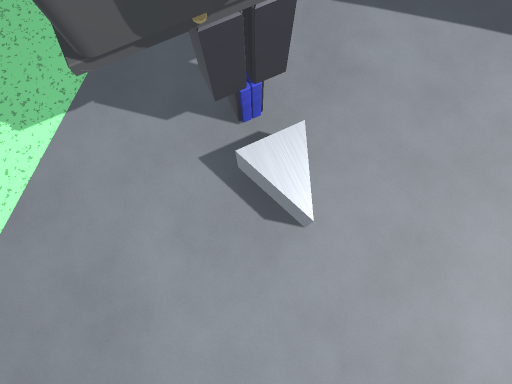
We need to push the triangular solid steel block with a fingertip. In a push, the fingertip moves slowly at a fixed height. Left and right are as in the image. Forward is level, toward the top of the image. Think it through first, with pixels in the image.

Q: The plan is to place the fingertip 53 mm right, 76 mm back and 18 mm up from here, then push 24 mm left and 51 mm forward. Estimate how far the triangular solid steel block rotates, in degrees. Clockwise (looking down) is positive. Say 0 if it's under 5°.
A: Center of mass: [282, 170]
Path: [349, 229] to [298, 133]
Looking along the push, its line passes 15 mm right of the center of mass.
Pushing on the right turns it counterclockwise.
Answer: -15
